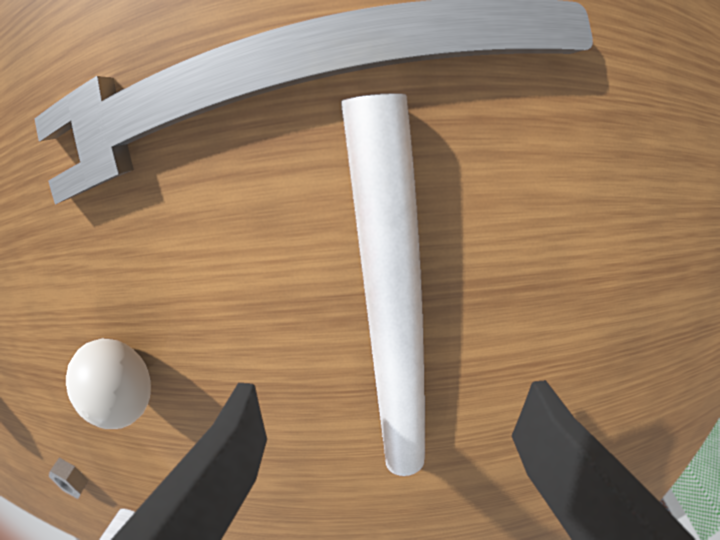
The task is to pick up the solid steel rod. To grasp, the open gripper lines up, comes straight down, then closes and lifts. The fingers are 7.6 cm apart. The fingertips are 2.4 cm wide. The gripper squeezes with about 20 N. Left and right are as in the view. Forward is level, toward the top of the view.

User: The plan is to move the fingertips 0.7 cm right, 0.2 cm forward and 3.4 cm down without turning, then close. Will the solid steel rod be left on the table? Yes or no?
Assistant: No
